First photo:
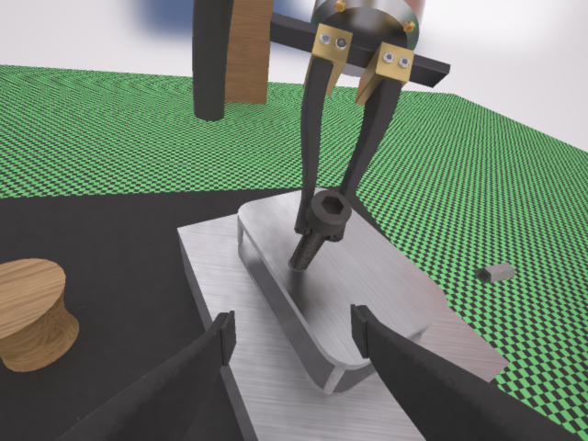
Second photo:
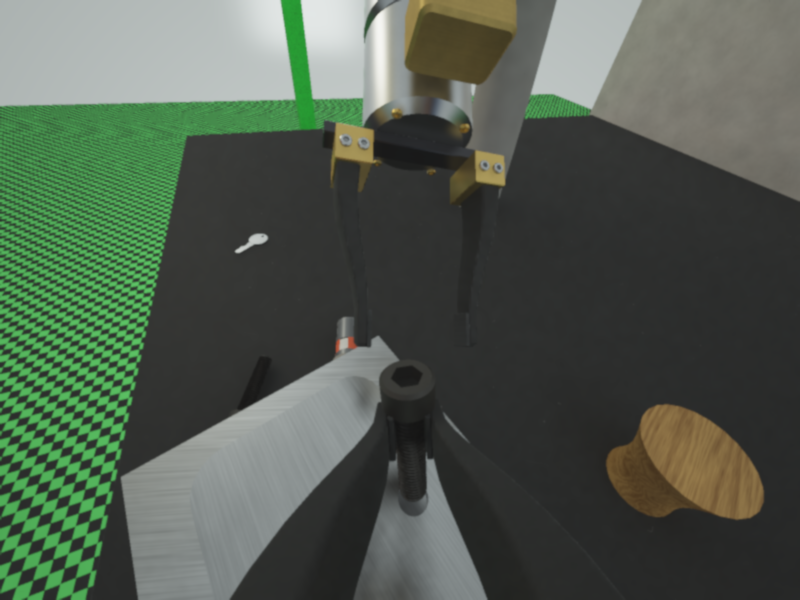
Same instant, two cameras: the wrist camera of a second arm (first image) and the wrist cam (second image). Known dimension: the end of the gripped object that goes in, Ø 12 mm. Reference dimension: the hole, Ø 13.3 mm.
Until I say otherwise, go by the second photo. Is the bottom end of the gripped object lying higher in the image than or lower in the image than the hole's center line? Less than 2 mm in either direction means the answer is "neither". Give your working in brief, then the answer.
Tip at (413, 488), hole at (413, 497)
Gap along the axis ≈ 4.6 mm
Pushed straight in, it lands at (412, 490)
Its miss has a component of 7.3 px up in the image
Scale that way ≈ 2.67 px/mm
Offset = 7.3 / 2.67 = 2.7 mm
Final answer: higher

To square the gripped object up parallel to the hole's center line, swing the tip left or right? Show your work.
Tip at (413, 488)
50 mm back along its center line: (408, 406)
If it were straight, that would be at (429, 448)
The difference has a component of 18.1 px left
At about 3.02 px/mm, that's 18.1 / 3.02 = 6.0 mm
Its back end leans asin(6.0 / 50) = 7° that way, so its tip points right
Final answer: left

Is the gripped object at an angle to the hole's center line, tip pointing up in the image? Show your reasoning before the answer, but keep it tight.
Tip at (413, 488)
50 mm back along its center line: (408, 406)
If it were straight, that would be at (429, 448)
The difference has a component of 45.4 px up in the image
At about 3.07 px/mm, that's 45.4 / 3.07 = 14.8 mm
Its back end leans asin(14.8 / 50) = 17° that way, so its tip points down in the image
Final answer: no

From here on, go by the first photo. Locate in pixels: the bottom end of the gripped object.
(299, 262)

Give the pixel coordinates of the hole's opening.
(298, 264)

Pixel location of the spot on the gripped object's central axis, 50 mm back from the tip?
(323, 221)

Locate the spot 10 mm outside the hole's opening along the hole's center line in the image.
(300, 253)

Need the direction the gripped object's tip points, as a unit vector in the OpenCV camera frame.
[-0.18, 0.53, 0.83]

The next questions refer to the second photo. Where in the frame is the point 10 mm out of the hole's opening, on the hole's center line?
(415, 492)

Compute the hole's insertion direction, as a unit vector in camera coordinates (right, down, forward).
[-0.07, 0.69, 0.72]

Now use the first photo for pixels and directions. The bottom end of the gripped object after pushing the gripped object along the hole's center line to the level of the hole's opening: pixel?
(298, 267)

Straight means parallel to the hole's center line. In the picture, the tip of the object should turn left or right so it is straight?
right

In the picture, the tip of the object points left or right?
left
